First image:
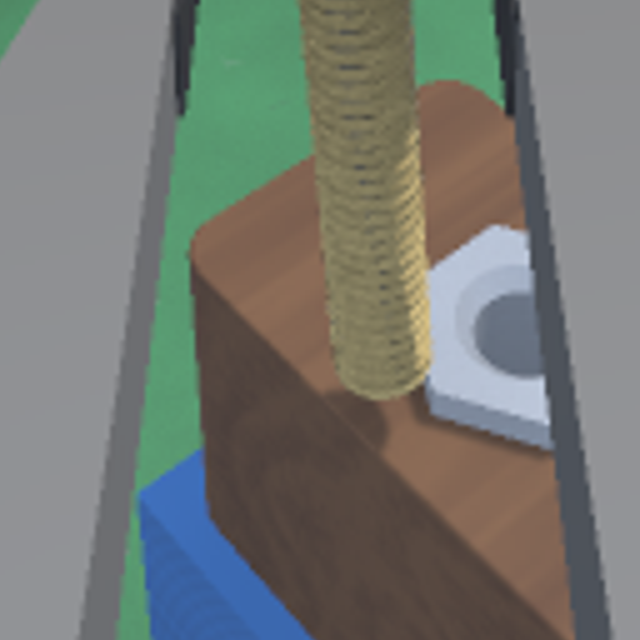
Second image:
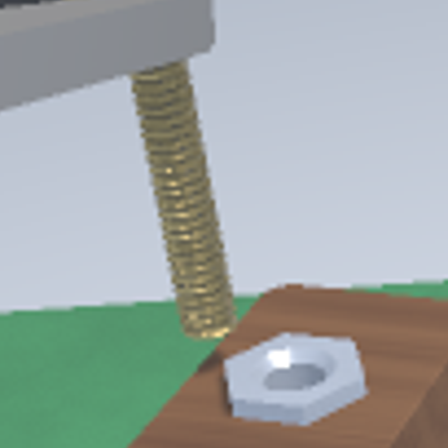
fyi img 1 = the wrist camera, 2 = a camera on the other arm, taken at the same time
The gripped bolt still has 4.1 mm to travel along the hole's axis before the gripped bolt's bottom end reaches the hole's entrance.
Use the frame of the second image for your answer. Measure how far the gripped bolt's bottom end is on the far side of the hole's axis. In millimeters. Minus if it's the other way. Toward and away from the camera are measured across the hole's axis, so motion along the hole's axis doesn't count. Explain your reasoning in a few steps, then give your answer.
The second image: tip at (210, 328), hole at (293, 369)
The first image: tip at (382, 360), hole at (525, 320)
Let g be the gap along the axis, d the offset away from the second image's camera, and s the offset to the right in the second image
s ≈ -12.7 mm
In the second image it looks 8.9 mm out along the axis: 0.87 g + 0.49 d + 0.01 s = 8.9
In the first image it looks -13.7 mm across the axis (right is positive): -0.98 d + 0.22 s = -13.7
Solving: g = 4.1 mm, d = 11.1 mm
So: 11.1

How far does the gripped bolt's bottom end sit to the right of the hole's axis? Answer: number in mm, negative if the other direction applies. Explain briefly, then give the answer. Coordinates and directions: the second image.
Tip at (210, 328), hole at (293, 369)
Gap along the axis ≈ 4.1 mm
Pushed straight in, it lands at (214, 348)
Its miss has a component of 74.5 px left
Scale that way ≈ 5.88 px/mm
Offset = 74.5 / 5.88 = 12.7 mm
So: -12.7

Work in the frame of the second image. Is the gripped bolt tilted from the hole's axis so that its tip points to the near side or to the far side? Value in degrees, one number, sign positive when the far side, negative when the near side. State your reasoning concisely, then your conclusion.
If it were straight, the gripped bolt would be seen about 62° from end-on
It's seen about 65° from end-on
Its back end leans 65 - 62 = 3° to the far side, so its tip points to the near side
So: -3

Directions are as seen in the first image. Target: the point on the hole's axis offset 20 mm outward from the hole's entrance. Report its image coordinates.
(534, 183)

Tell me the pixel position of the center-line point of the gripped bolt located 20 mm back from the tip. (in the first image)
(371, 217)

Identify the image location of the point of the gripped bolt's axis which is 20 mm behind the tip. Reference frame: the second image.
(189, 220)

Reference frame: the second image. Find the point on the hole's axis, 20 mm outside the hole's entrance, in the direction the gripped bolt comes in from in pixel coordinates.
(276, 263)

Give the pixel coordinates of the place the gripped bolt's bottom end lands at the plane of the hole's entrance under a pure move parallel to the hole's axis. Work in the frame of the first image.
(382, 387)
